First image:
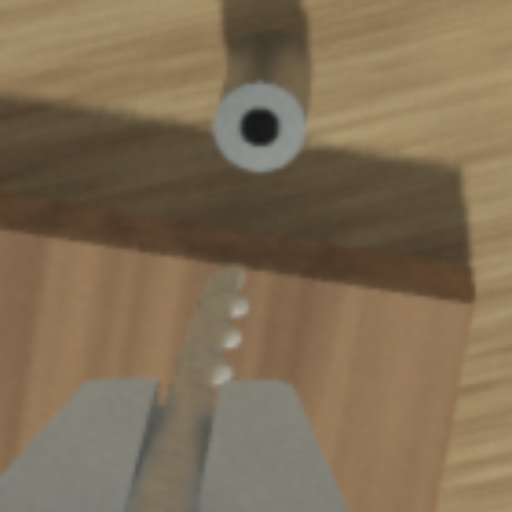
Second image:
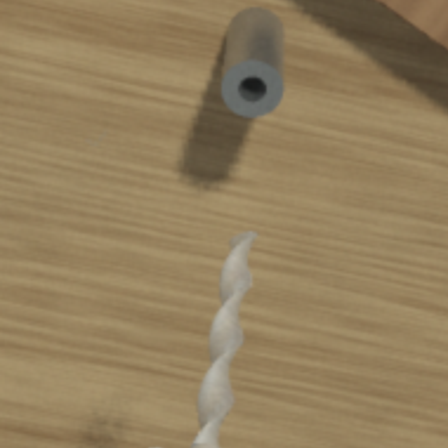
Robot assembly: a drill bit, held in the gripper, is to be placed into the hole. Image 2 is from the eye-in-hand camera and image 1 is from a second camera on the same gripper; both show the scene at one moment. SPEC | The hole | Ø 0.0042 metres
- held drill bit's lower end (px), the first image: [229, 285]
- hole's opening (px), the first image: [259, 127]
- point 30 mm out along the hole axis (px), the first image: [240, 229]
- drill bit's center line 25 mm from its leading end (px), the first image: [205, 364]
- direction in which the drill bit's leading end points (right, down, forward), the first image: [-0.01, -0.04, 1.00]
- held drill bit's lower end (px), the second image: [243, 238]
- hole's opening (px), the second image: [252, 89]
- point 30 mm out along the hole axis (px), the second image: [246, 185]
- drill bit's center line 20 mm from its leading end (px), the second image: [224, 349]
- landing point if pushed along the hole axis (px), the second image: [252, 89]
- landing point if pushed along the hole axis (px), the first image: [259, 126]
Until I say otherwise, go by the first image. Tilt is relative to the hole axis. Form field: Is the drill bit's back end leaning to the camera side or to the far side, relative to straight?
The back end leans 9° to the camera side.
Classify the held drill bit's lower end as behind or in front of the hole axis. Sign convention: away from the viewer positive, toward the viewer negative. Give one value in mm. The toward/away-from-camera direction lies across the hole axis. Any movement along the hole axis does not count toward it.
0.0
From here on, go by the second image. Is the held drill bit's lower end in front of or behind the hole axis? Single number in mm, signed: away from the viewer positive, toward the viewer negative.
0.0
